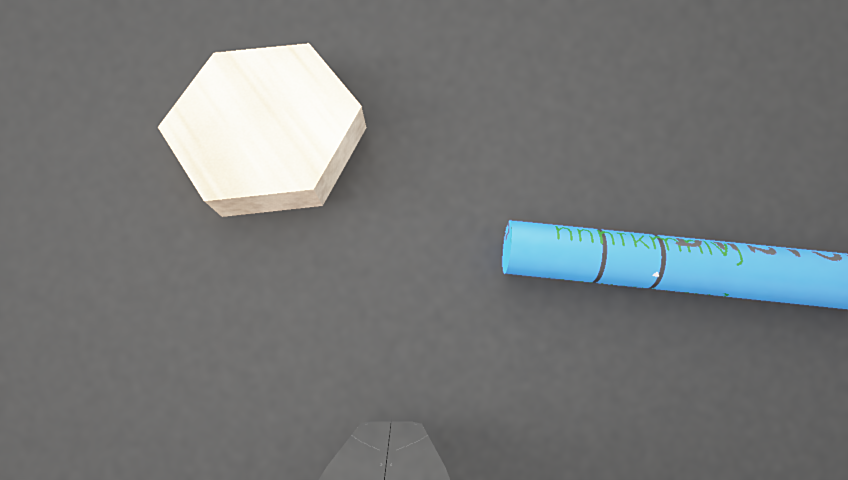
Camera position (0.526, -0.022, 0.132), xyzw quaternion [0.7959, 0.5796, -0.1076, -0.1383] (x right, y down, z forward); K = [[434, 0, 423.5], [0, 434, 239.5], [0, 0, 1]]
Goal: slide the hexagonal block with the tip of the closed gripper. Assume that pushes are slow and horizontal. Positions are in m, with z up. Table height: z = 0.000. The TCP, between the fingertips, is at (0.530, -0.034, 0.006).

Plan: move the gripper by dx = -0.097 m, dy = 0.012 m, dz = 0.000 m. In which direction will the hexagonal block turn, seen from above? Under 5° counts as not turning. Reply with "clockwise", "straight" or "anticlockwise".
anticlockwise
